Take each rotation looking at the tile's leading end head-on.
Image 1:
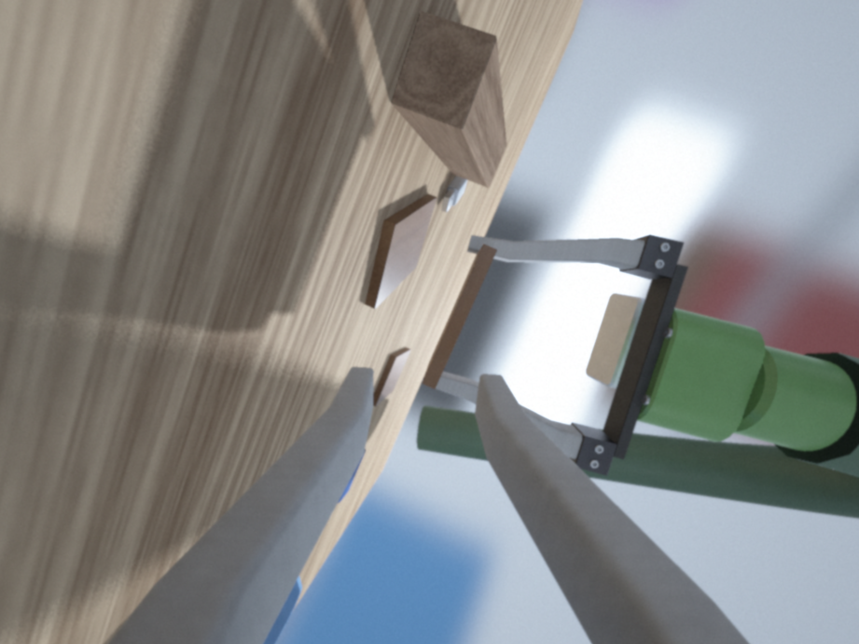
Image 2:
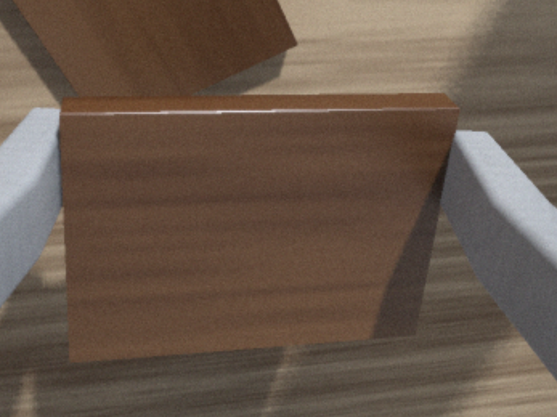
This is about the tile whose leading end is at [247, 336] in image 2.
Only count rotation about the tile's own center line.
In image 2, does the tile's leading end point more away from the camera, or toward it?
Away

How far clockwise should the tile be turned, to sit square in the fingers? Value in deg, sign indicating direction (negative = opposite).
-9

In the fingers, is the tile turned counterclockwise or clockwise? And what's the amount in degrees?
Clockwise, 9°
